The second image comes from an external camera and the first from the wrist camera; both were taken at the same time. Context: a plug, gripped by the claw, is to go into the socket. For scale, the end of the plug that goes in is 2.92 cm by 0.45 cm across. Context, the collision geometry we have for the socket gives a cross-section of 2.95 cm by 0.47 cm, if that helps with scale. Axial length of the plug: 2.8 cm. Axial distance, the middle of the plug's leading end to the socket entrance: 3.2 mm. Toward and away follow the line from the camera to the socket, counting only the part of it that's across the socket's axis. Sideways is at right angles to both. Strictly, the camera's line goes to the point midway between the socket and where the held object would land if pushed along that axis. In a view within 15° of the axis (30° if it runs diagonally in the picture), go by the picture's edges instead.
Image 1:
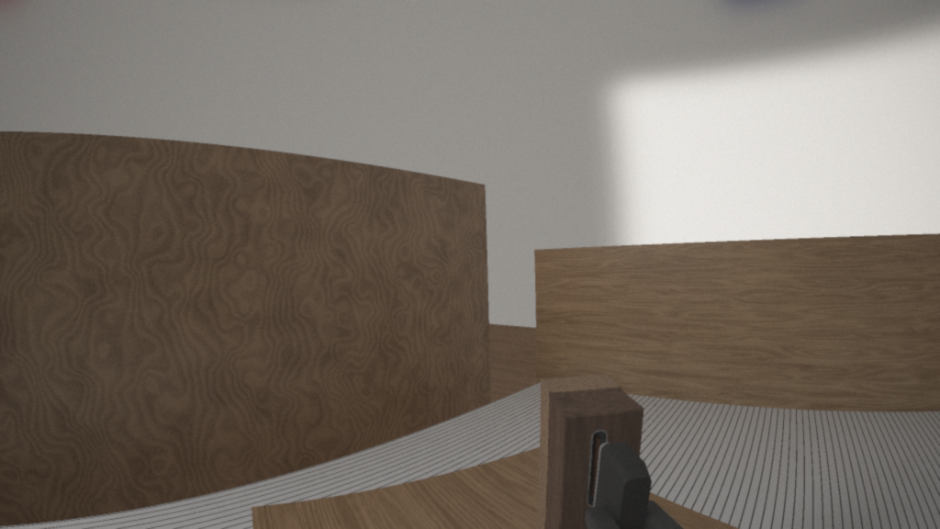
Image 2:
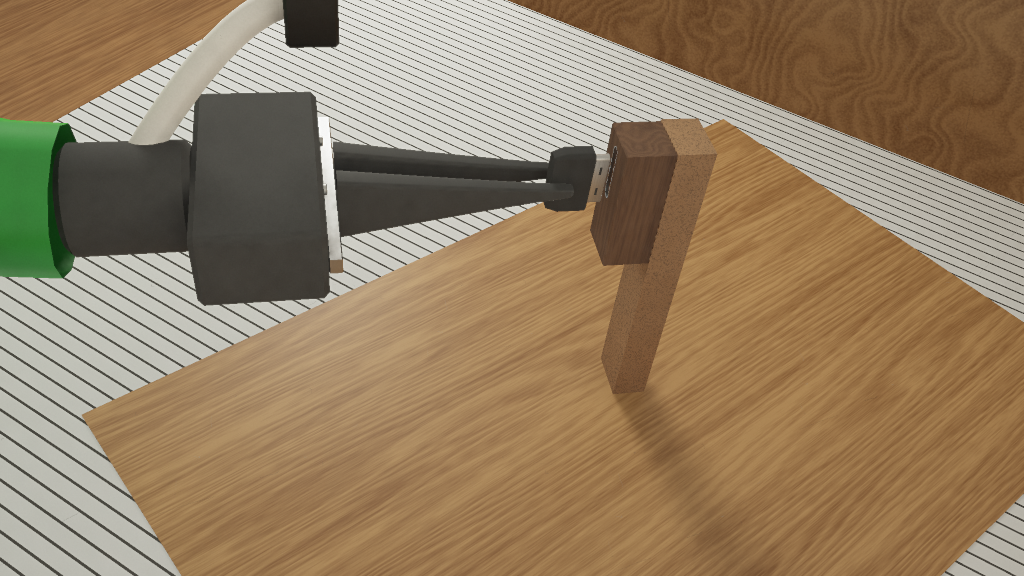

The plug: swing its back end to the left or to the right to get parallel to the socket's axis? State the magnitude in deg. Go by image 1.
1 deg left
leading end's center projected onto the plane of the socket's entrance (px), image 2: (610, 177)
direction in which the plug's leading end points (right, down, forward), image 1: [-0.01, 0.01, 1.00]
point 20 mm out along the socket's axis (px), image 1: (615, 499)
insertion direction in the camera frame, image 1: [0.00, 0.00, 1.00]
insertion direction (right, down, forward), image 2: [0.98, -0.06, 0.20]
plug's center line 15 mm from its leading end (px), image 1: (616, 503)
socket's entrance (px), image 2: (611, 172)
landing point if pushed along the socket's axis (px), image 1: (599, 476)
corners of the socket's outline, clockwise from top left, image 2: (614, 145), (617, 151), (607, 198), (604, 192)
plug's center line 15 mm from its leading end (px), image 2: (574, 179)
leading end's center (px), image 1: (602, 480)
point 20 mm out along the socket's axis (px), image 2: (571, 173)
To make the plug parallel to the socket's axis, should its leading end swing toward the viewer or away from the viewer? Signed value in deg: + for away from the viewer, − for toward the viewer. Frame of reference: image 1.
0
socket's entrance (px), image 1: (597, 470)
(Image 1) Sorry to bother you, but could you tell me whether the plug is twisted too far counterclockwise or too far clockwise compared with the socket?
Clockwise
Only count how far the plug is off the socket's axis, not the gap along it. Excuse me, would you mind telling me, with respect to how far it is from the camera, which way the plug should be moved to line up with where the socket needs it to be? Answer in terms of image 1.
Nearer the camera
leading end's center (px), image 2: (604, 178)
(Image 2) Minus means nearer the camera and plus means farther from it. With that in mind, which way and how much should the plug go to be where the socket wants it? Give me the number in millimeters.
-0.9 mm
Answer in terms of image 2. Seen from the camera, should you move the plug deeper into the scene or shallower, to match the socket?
Shallower
